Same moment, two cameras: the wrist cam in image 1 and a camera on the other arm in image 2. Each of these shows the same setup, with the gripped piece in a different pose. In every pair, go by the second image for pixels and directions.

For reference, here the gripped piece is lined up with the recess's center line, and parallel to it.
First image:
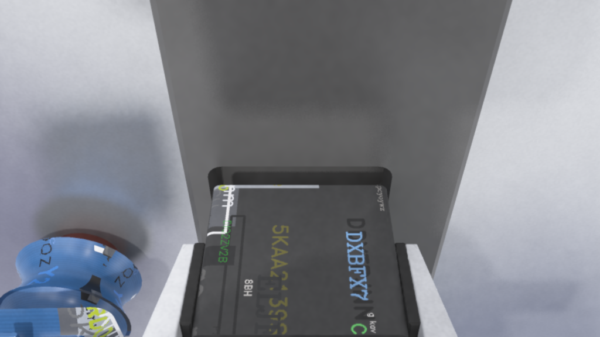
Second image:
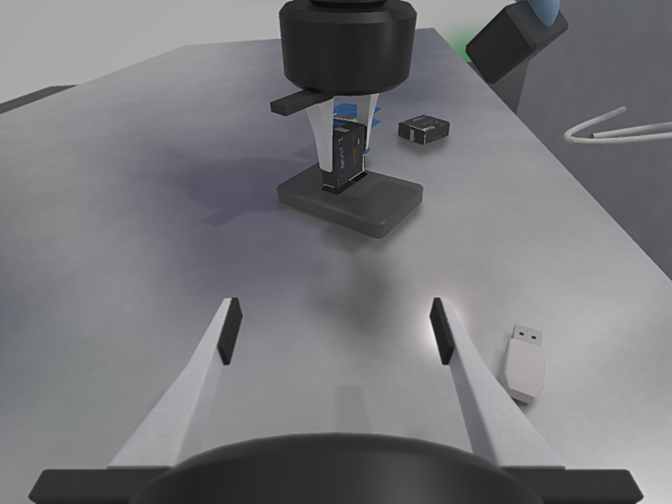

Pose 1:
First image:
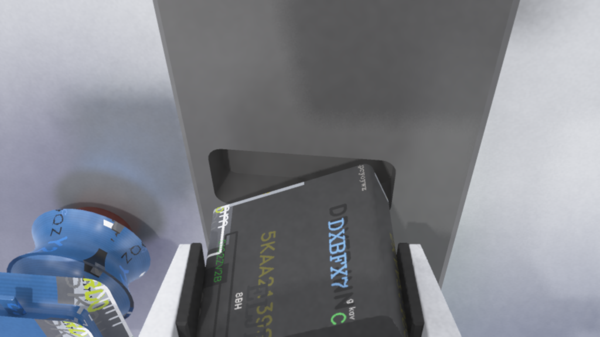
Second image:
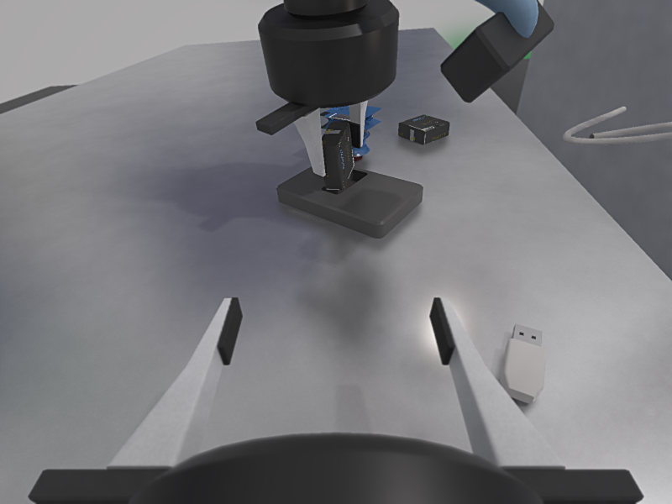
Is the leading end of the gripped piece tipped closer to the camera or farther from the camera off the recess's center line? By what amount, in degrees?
6° farther
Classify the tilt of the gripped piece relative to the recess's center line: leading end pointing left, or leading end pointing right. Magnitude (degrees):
4° right
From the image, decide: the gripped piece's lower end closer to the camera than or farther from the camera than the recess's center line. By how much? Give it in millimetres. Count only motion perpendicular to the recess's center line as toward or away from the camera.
2.6 mm farther
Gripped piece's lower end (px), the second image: (340, 176)
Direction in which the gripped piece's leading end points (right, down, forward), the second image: [0.15, 0.71, 0.69]

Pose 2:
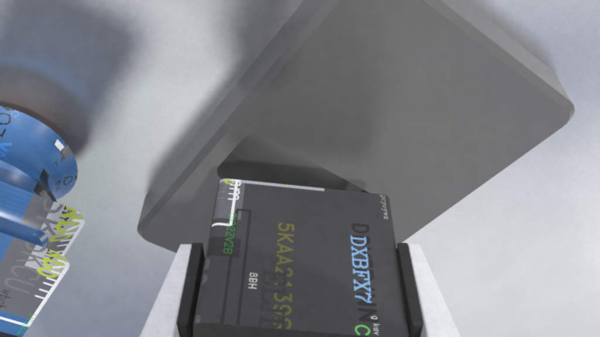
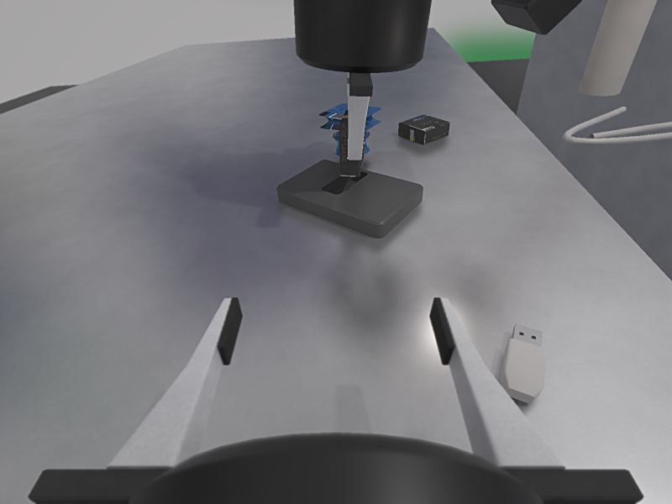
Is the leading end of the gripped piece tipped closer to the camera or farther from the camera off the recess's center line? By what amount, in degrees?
1° closer
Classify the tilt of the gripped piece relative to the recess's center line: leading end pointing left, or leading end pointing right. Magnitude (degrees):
2° left
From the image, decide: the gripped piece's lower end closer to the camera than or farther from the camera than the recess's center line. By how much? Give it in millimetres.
0.2 mm closer
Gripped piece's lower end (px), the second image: (352, 165)
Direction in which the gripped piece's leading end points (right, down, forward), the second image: [0.03, 0.79, 0.61]

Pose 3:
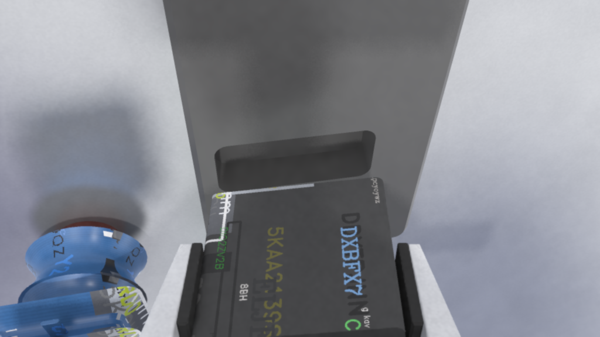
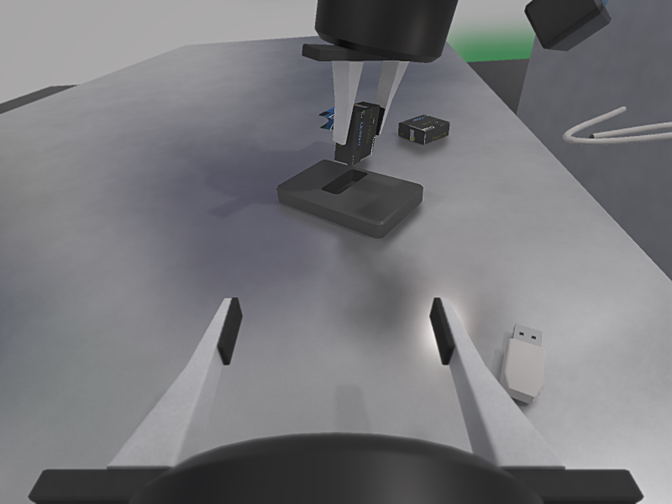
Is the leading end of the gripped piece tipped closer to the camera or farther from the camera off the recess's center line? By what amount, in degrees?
5° closer
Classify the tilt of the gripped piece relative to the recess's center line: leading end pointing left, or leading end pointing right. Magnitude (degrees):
10° left
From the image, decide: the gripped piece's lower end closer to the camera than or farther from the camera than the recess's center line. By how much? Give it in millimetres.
2.8 mm closer
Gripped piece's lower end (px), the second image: (354, 157)
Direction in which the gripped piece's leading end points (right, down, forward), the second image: [-0.10, 0.83, 0.55]

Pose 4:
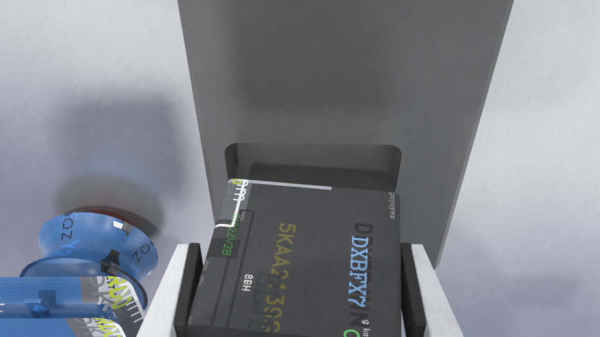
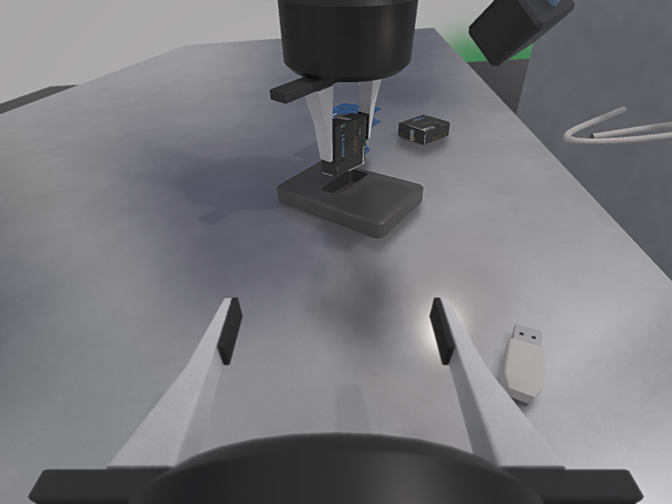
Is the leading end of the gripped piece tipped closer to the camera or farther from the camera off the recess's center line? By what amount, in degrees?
5° closer
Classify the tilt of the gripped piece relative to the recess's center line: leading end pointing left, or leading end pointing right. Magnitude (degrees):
3° left
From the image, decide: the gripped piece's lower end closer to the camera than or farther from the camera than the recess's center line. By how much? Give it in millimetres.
0.0 mm
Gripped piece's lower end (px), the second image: (344, 167)
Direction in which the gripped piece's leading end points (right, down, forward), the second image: [0.01, 0.83, 0.56]

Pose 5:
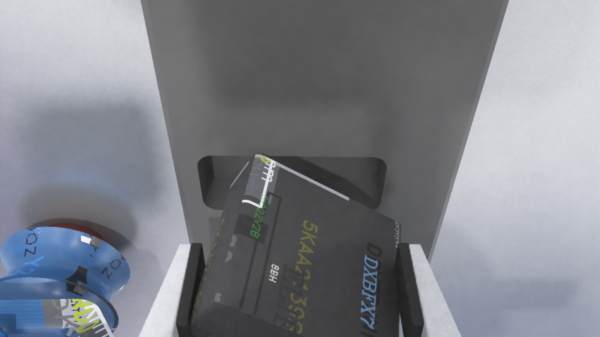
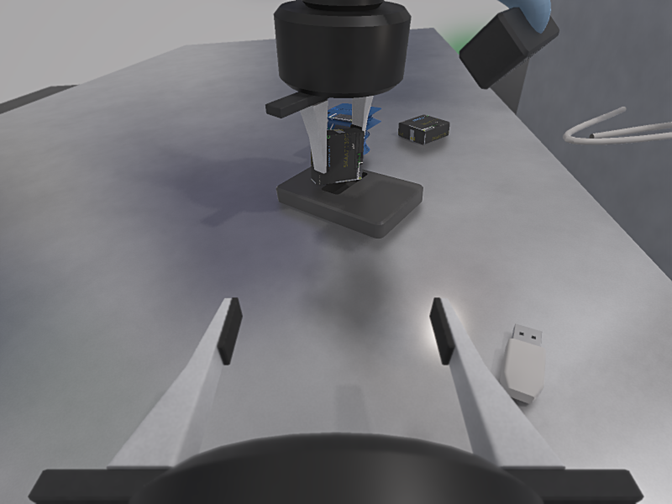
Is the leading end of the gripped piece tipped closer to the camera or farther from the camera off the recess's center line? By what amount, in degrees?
6° closer
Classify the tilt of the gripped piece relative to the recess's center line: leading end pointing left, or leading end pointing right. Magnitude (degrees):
5° left
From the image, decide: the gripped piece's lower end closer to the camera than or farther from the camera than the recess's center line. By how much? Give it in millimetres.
2.0 mm closer
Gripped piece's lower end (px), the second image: (336, 179)
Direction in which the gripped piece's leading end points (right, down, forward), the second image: [-0.02, 0.85, 0.53]
